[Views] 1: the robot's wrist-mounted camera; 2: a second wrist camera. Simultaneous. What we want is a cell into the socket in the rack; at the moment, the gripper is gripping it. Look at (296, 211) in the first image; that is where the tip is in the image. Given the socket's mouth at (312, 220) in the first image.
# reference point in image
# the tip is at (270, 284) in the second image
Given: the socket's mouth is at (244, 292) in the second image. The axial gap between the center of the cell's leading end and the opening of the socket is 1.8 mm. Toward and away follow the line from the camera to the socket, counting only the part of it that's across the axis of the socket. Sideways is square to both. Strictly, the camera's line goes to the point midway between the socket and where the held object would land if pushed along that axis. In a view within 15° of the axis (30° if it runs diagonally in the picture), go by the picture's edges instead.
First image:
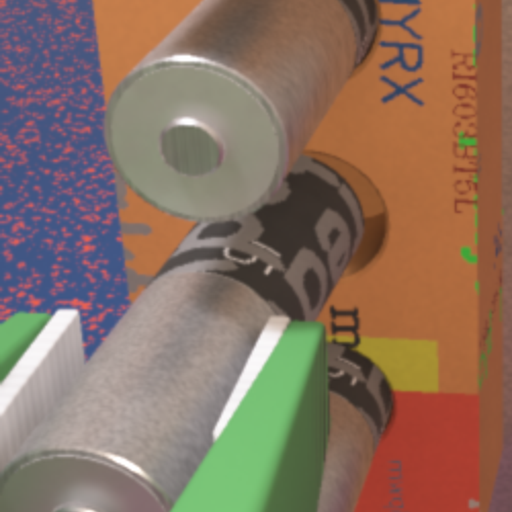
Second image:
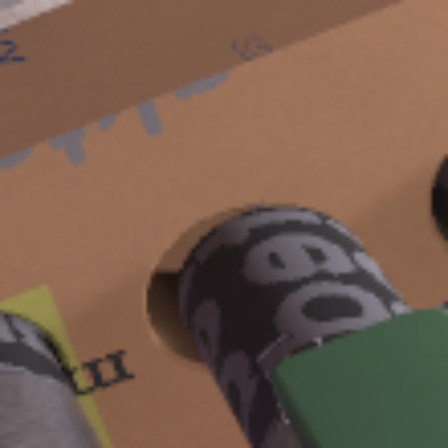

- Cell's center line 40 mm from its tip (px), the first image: (140, 444)
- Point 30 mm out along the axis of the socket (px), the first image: (231, 365)
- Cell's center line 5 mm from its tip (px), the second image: (290, 314)
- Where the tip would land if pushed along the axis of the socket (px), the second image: (261, 273)
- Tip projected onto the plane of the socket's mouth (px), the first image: (300, 204)
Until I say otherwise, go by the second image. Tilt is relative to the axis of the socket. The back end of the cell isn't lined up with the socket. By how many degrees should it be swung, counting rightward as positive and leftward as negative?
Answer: +3°
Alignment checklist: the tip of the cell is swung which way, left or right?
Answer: right
